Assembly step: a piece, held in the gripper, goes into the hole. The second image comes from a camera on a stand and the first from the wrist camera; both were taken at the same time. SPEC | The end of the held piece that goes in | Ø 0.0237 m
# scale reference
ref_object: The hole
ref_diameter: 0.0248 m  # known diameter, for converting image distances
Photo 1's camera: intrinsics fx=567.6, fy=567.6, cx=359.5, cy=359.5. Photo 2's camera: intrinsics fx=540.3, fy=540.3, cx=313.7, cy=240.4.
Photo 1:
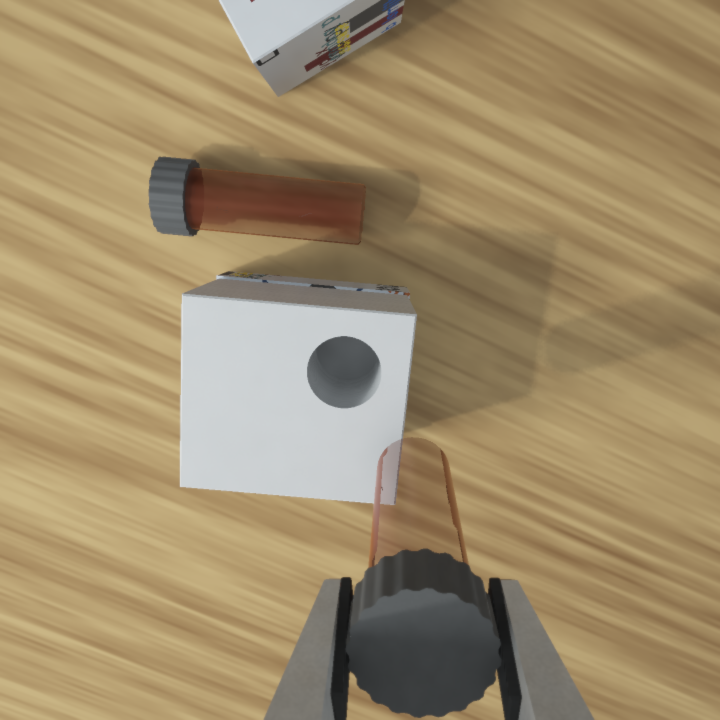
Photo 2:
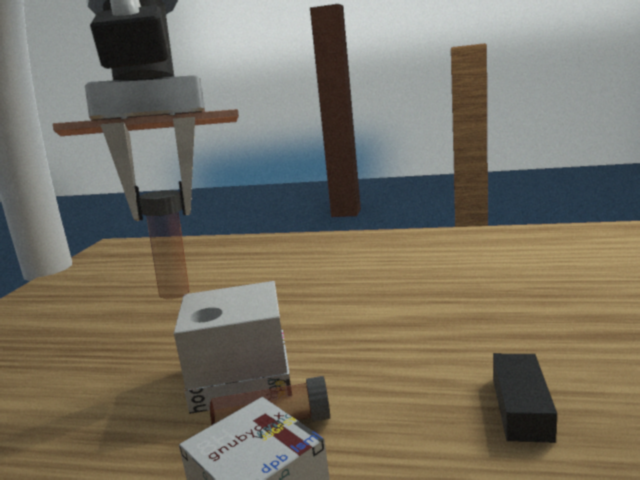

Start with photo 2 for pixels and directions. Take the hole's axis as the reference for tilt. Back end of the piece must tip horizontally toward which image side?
Left

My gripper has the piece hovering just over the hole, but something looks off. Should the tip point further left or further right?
Further right.

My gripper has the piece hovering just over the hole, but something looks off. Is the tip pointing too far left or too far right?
Too far left.

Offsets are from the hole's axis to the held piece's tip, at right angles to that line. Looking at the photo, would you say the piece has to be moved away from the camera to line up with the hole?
No

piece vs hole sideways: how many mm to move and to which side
20.2 mm, right
